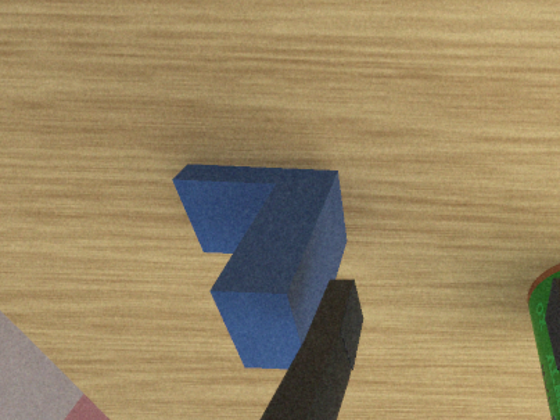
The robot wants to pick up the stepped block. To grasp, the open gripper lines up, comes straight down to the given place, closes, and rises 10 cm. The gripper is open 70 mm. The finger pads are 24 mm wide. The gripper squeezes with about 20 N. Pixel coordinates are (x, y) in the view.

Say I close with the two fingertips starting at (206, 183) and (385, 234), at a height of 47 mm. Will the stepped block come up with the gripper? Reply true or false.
false
